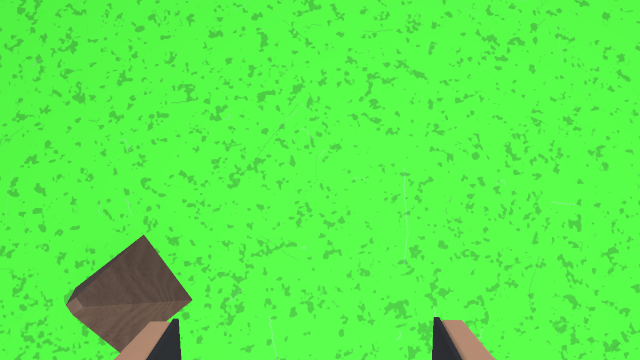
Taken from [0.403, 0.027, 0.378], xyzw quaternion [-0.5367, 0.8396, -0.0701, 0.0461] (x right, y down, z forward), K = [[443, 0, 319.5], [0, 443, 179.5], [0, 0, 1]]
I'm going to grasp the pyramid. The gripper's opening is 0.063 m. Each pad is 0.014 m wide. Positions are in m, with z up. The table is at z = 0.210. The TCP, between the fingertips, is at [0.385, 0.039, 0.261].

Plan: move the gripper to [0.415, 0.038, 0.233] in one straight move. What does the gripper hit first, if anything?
Nothing
